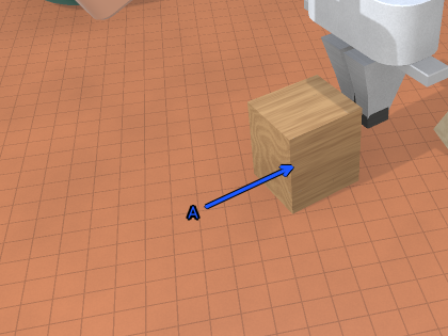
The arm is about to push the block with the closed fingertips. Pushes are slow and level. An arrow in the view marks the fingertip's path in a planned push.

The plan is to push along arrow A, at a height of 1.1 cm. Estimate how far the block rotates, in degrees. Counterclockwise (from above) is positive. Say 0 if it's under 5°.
0
